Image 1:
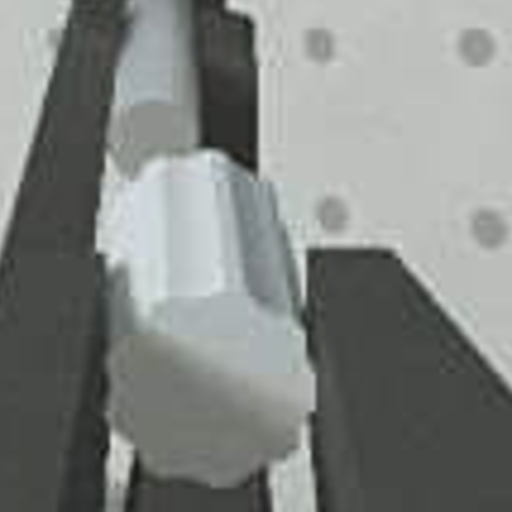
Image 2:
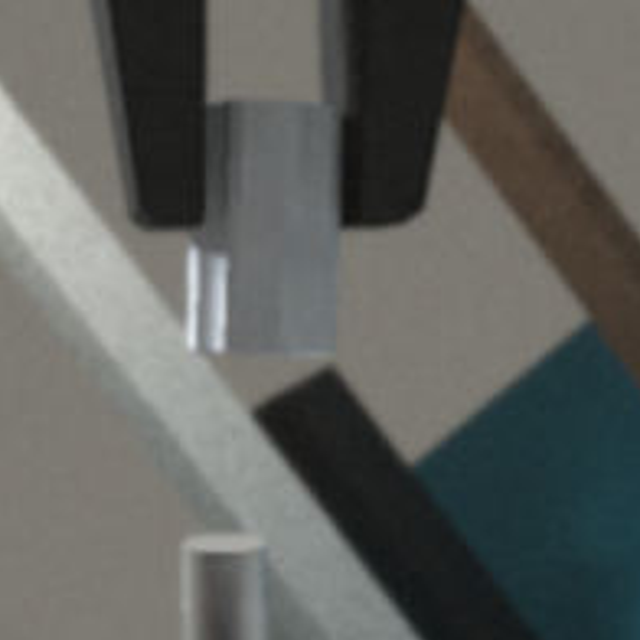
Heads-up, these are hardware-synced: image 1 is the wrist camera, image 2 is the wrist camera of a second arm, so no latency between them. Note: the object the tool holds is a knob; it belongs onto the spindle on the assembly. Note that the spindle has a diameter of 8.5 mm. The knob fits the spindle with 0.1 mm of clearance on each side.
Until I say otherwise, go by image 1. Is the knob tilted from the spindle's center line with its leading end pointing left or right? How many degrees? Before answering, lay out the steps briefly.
Leading end at (196,233)
20 mm back along its center line: (209,364)
If it were straight, that would be at (197,363)
The difference has a component of 12.1 px right
At about 14.56 px/mm, that's 12.1 / 14.56 = 0.8 mm
Its rear end leans asin(0.8 / 20) = 2° that way, so its leading end points left
Answer: 2° left
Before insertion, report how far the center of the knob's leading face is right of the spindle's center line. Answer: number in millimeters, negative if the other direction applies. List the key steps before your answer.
Leading end at (196,233), spindle at (153,143)
Gap along the axis ≈ 19.2 mm
Pushed straight on, it lands at (196,140)
Its miss has a component of 42.6 px right
Scale that way ≈ 10.78 px/mm
Offset = 42.6 / 10.78 = 4.0 mm
Answer: 4.0
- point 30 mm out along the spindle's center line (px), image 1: (143,301)
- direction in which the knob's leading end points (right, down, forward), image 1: [-0.03, -0.23, 0.97]
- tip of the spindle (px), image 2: (224,542)
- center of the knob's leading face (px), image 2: (260,351)
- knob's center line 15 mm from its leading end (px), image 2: (265,198)
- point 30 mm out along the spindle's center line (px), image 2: (220,242)
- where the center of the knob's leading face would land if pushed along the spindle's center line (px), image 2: (262,540)
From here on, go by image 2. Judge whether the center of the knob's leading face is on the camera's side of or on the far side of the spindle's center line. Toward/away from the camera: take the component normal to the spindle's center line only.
far side
